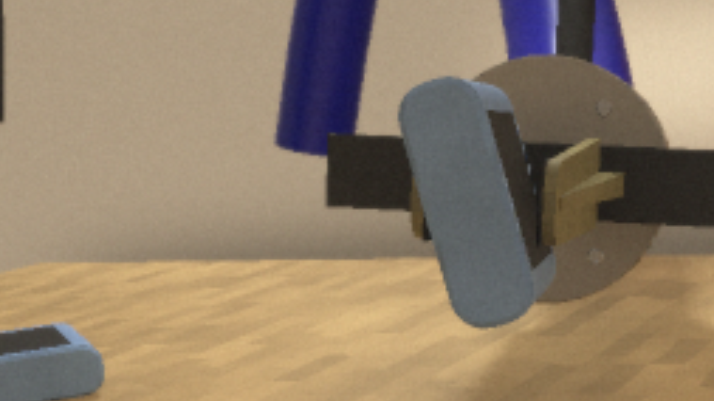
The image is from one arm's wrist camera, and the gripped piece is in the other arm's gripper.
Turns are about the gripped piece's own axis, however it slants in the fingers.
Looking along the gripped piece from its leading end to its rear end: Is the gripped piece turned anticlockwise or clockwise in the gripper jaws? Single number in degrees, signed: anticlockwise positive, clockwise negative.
+19
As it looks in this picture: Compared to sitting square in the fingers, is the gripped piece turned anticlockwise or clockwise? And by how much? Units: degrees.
19° anticlockwise
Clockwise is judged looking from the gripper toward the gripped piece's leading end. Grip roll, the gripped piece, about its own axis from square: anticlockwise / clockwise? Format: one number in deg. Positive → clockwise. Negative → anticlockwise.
+19
